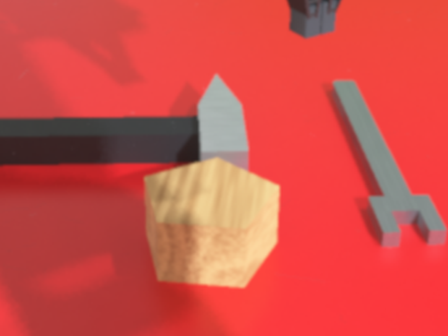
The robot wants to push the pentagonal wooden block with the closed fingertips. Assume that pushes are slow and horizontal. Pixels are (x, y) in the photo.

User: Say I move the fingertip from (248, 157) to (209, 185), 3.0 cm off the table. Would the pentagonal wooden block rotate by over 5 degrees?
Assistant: Yes
